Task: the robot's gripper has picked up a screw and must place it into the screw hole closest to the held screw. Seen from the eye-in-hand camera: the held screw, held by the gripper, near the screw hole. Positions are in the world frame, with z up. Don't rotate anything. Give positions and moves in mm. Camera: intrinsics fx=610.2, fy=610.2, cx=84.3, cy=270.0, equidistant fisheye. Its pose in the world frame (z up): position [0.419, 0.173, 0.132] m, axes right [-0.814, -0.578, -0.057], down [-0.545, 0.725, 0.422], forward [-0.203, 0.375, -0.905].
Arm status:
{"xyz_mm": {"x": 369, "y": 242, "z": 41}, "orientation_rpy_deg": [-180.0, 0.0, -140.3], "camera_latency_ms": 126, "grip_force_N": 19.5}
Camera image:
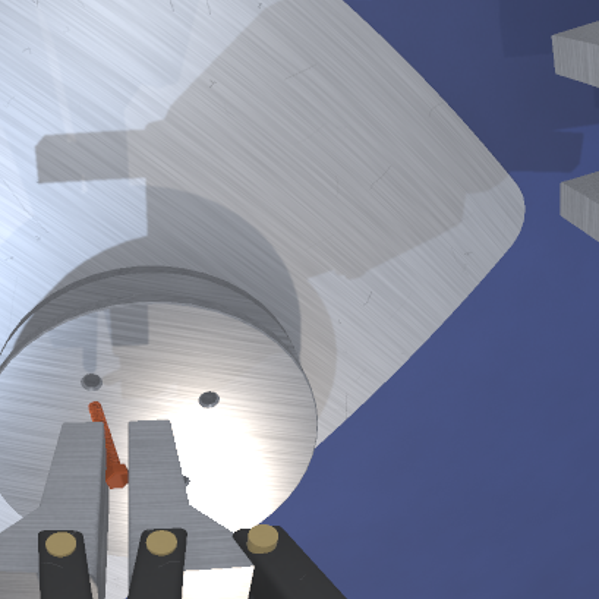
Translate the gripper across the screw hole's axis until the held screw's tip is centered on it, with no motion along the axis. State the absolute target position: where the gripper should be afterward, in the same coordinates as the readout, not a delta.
{"x": 371, "y": 241, "z": 41}
